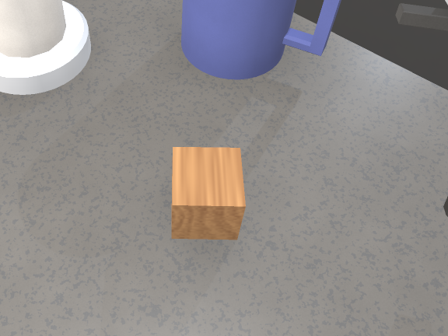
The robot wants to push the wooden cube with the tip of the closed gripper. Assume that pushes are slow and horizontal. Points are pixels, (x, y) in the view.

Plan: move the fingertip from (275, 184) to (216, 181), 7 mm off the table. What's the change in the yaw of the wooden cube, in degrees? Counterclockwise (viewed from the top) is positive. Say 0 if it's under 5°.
30
